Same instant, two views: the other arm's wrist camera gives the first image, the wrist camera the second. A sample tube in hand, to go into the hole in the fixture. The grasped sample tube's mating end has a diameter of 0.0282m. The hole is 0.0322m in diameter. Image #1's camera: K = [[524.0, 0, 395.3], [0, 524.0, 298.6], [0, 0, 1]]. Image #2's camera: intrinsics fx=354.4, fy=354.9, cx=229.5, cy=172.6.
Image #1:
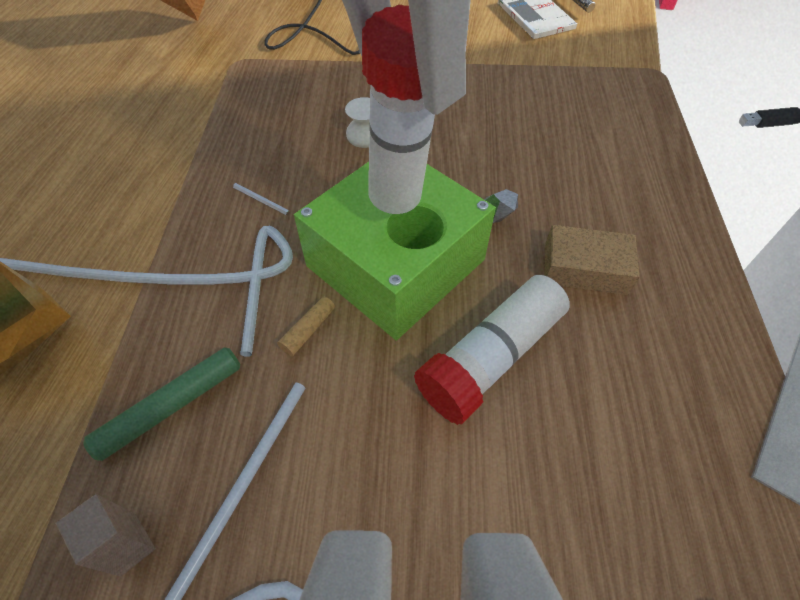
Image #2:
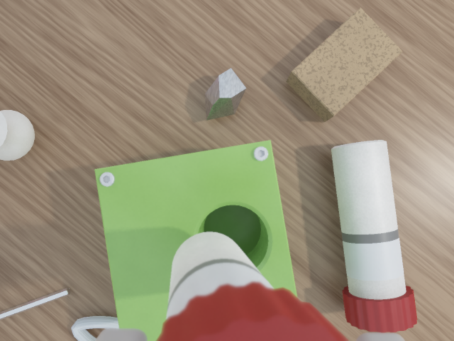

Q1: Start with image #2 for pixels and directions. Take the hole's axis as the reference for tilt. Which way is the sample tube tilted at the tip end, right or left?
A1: Left
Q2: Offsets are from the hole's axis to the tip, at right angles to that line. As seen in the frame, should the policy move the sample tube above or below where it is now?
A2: Above
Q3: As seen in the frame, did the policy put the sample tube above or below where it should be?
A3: Below
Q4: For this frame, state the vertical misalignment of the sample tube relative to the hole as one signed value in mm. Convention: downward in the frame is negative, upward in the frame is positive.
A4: -6.9 mm
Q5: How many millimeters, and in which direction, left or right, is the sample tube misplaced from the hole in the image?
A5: 9.3 mm, left
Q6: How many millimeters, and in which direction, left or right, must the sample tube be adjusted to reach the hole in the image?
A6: 9.3 mm, right
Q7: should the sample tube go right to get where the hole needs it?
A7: yes
